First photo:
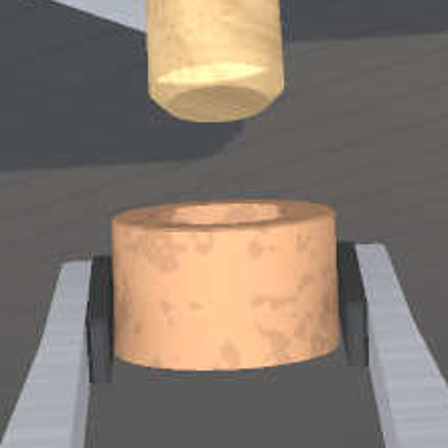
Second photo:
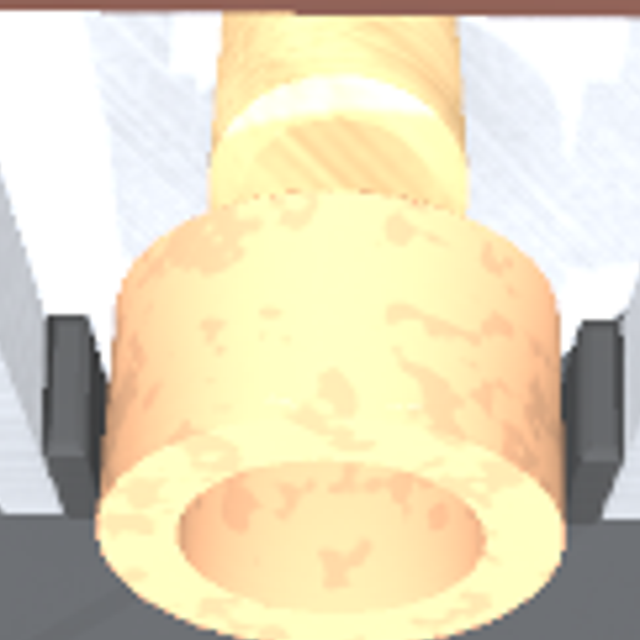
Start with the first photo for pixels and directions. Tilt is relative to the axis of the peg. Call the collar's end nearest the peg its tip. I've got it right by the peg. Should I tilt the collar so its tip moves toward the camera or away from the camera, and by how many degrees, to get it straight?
Tip away from the camera, 24°
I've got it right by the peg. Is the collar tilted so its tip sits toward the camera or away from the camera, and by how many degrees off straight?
Tip toward the camera, 24°
